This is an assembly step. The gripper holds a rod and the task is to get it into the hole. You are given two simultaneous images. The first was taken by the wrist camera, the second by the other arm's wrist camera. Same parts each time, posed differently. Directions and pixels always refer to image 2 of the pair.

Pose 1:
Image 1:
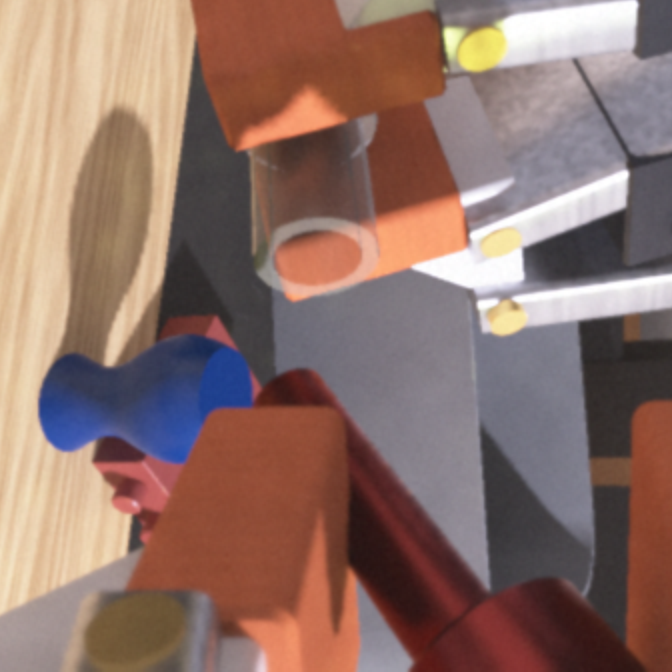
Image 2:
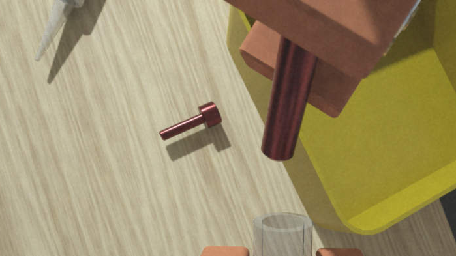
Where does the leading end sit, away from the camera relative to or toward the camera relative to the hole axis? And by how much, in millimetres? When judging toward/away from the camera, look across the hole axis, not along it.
away, 4 mm
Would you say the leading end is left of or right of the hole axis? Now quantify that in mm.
left, 1 mm
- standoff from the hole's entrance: 12 mm

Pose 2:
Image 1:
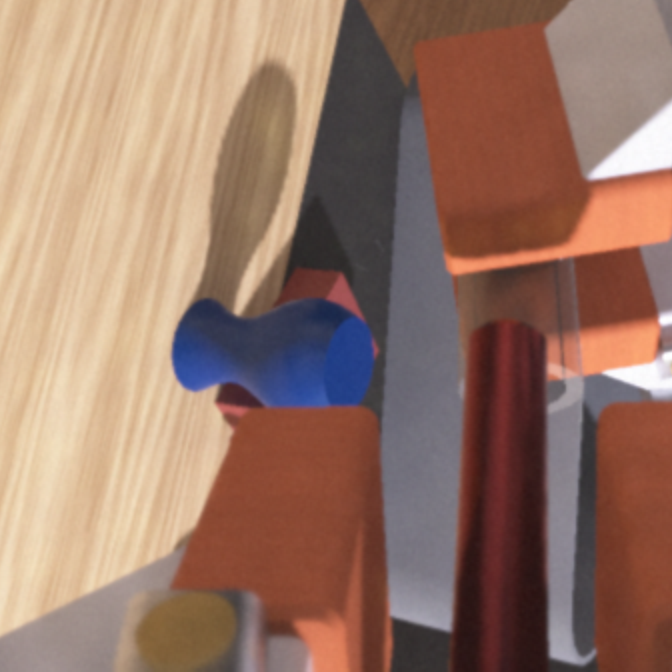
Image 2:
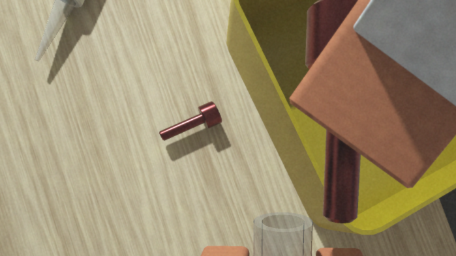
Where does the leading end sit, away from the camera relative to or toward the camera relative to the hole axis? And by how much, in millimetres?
away, 2 mm
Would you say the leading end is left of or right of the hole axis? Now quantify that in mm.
right, 11 mm
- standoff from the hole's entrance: 0 mm

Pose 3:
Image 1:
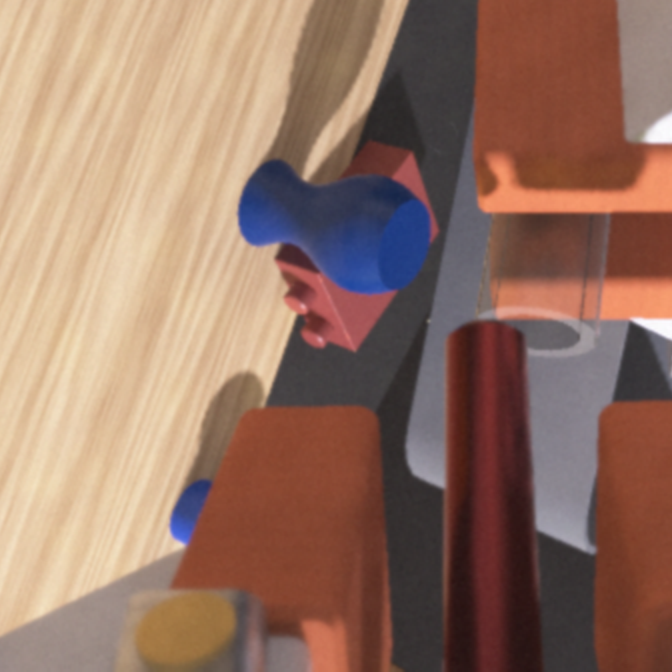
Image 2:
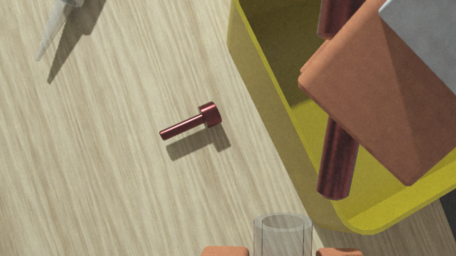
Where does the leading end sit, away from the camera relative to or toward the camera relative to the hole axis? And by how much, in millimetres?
away, 4 mm
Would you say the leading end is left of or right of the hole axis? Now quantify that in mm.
right, 9 mm
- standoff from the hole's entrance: 4 mm

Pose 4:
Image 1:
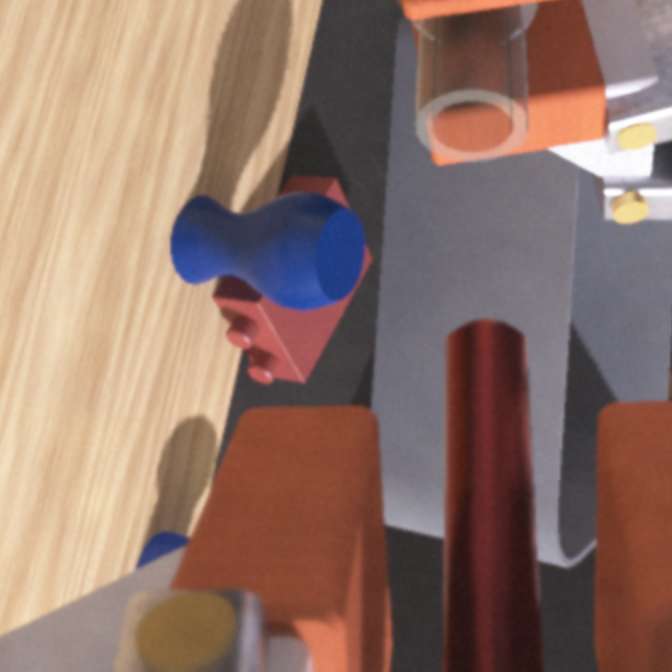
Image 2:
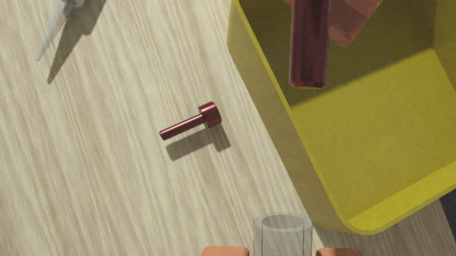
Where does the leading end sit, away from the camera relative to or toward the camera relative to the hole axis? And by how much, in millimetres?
toward, 1 mm
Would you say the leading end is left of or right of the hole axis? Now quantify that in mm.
right, 4 mm
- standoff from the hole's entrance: 24 mm

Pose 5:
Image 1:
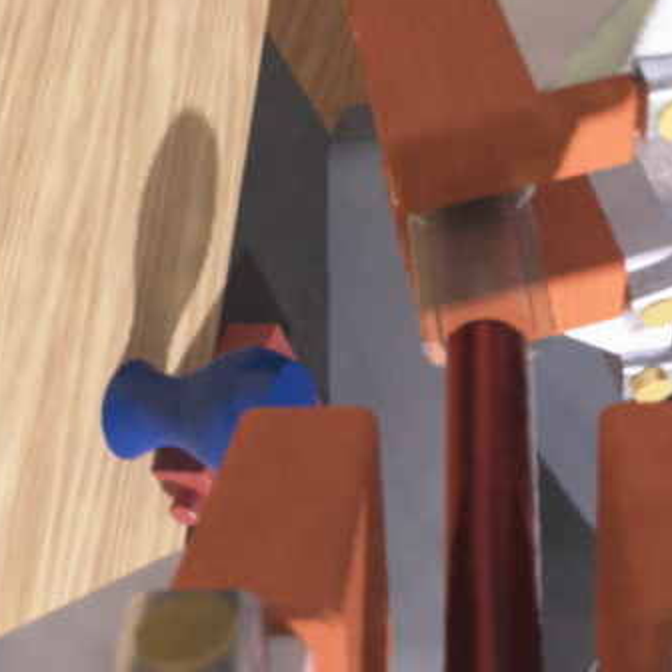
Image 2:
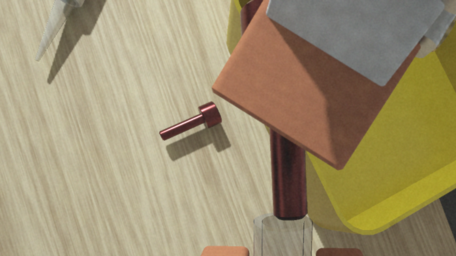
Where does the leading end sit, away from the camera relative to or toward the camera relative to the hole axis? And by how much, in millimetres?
0 mm
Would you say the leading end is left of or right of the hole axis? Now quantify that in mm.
right, 1 mm
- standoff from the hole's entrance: 1 mm
